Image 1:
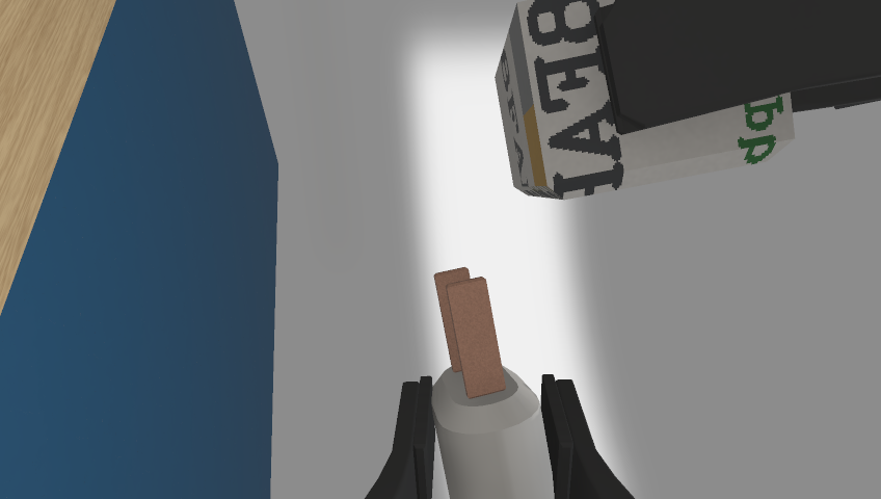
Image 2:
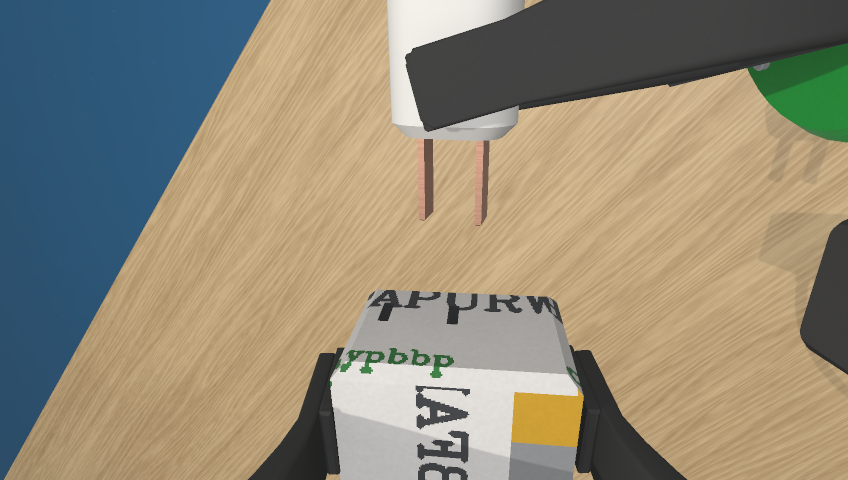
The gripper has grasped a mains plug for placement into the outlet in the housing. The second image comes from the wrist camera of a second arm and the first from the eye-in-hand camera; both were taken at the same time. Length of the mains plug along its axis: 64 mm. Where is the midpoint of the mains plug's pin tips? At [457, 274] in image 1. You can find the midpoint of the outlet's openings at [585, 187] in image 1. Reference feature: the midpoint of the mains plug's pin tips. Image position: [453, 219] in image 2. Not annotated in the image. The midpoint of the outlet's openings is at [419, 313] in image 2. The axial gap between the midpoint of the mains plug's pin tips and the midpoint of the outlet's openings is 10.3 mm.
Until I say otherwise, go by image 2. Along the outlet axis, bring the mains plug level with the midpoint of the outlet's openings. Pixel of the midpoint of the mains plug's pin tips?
[452, 261]
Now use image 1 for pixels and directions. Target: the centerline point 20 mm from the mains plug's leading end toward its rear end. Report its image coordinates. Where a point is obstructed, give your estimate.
[478, 386]
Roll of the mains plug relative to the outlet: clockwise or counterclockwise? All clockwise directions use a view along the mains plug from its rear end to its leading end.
Clockwise
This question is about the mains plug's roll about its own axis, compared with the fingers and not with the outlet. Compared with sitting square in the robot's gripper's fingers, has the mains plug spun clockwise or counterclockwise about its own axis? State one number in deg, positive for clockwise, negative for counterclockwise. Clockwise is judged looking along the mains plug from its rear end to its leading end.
11.7
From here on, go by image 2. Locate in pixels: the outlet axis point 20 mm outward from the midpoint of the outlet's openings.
[417, 211]
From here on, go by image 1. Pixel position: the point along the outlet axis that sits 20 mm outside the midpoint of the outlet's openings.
[602, 298]
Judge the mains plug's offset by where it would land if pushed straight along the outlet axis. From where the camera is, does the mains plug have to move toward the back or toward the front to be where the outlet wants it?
back
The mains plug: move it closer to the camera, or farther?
Farther
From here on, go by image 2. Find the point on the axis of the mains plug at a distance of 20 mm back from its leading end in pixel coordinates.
[453, 129]
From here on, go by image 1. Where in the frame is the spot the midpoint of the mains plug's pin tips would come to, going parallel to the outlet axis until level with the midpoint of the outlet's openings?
[445, 214]
